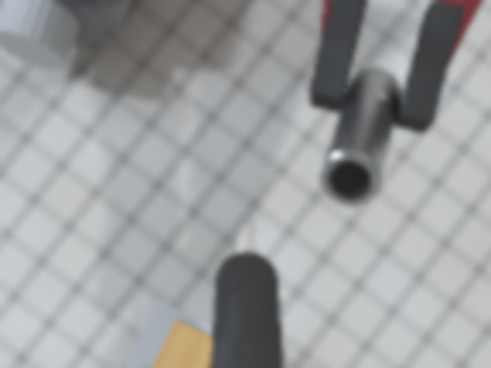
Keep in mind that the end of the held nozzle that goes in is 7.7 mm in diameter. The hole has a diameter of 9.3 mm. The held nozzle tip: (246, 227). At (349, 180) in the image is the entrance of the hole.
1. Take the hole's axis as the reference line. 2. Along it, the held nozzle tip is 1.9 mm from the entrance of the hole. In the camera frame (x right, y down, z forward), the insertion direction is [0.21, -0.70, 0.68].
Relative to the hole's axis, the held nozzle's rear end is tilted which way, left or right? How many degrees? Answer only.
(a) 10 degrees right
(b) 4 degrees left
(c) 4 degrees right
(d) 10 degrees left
a
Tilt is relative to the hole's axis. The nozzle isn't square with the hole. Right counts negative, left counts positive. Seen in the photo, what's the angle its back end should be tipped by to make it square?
10°
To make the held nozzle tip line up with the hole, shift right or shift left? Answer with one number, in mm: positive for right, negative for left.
+17.3
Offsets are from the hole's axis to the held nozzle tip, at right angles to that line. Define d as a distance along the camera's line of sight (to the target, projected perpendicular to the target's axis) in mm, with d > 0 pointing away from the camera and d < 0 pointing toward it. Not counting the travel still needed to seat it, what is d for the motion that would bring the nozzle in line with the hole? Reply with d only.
-18.2
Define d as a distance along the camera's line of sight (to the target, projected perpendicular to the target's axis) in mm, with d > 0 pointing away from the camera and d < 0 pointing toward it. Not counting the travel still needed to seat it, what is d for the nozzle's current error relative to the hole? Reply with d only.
18.2
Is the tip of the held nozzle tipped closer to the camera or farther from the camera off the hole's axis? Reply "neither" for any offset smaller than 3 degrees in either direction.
farther
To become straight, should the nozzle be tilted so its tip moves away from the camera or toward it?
It should be tilted so its tip moves toward the camera.
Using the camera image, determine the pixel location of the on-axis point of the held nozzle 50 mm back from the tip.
(247, 342)
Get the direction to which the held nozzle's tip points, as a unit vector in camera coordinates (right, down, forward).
[-0.02, -0.57, 0.82]
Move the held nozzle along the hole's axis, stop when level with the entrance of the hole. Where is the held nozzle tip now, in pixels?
(248, 222)
